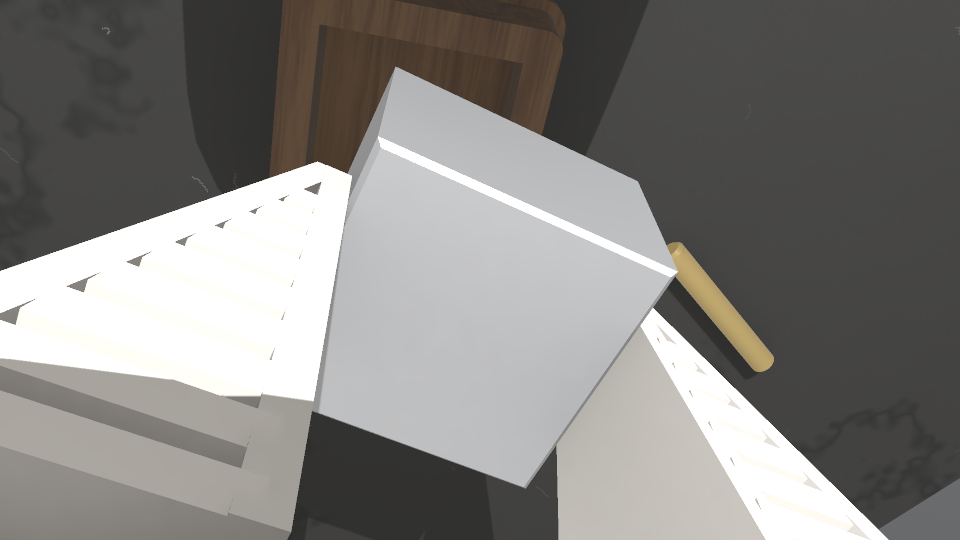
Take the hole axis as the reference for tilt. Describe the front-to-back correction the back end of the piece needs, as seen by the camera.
Leaning away from the camera
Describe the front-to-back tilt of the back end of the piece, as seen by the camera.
Leaning toward the camera
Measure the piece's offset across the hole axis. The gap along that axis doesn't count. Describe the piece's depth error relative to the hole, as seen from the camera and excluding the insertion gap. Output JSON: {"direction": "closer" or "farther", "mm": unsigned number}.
{"direction": "closer", "mm": 4.8}
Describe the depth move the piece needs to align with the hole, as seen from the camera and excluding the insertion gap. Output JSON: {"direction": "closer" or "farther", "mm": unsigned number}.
{"direction": "farther", "mm": 4.8}
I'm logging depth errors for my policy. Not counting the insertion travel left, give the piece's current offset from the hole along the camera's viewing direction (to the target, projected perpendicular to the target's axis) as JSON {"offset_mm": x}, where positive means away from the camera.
{"offset_mm": -4.8}
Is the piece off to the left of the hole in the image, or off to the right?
It's off to the right.
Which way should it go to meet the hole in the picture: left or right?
Left
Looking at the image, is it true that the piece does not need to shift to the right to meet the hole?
Yes
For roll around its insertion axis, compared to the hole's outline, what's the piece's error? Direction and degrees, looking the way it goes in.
Clockwise 15°
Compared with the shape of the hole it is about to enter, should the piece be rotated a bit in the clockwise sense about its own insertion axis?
No
